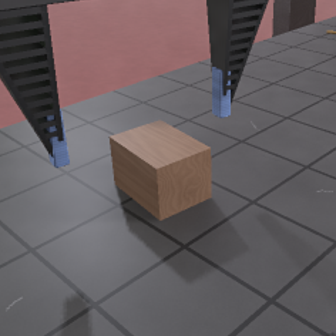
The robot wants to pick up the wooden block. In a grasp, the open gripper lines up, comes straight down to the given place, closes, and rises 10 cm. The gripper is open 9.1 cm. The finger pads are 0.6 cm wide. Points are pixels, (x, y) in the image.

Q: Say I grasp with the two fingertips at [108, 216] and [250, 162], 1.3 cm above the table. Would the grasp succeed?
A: Yes.
